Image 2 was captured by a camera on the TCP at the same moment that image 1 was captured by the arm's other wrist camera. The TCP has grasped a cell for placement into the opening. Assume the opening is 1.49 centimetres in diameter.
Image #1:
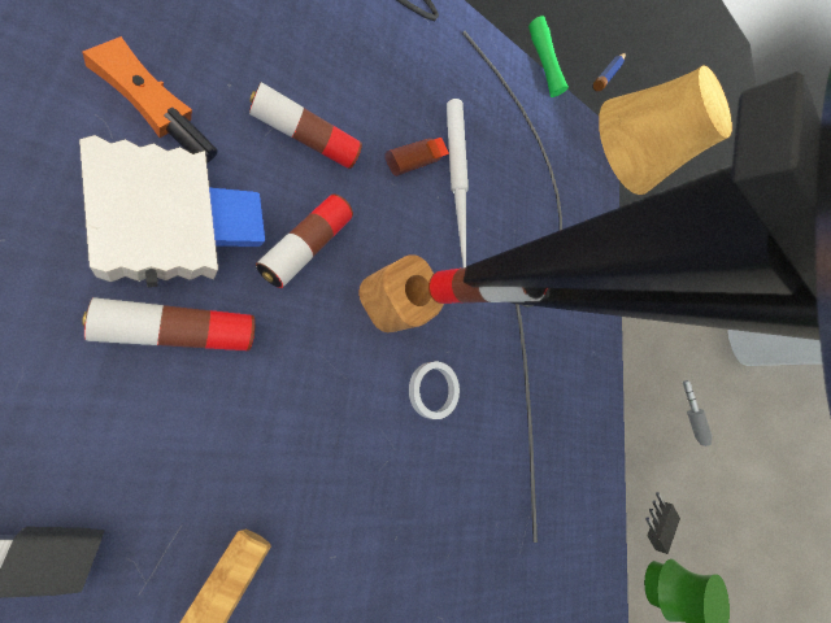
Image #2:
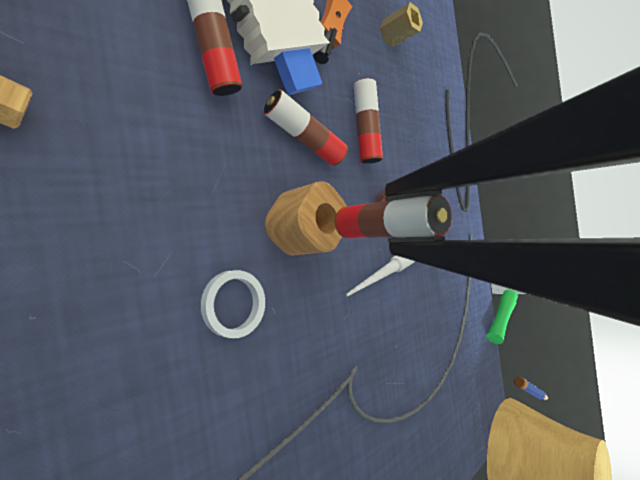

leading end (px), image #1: (440, 287)
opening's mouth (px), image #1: (418, 290)
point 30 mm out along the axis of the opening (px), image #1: (460, 275)
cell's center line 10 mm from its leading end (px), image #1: (455, 286)
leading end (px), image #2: (346, 222)
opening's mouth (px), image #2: (326, 218)
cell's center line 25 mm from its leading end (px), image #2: (386, 219)
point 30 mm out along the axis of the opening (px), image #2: (376, 208)
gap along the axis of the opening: 12 mm
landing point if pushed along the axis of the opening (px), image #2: (327, 225)
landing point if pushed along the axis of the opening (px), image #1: (424, 293)
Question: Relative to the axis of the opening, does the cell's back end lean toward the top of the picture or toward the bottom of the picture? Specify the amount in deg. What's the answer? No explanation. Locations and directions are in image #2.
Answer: 3.3° down
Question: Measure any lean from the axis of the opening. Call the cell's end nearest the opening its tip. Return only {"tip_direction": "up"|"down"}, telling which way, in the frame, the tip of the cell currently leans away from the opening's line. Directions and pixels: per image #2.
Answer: {"tip_direction": "up"}
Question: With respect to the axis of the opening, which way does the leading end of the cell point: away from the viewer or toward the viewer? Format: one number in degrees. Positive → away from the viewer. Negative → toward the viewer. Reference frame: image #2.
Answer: +8.6
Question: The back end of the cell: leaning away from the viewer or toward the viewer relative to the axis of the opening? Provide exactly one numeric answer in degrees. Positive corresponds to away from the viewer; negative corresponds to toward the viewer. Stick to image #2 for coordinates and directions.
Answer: -8.6
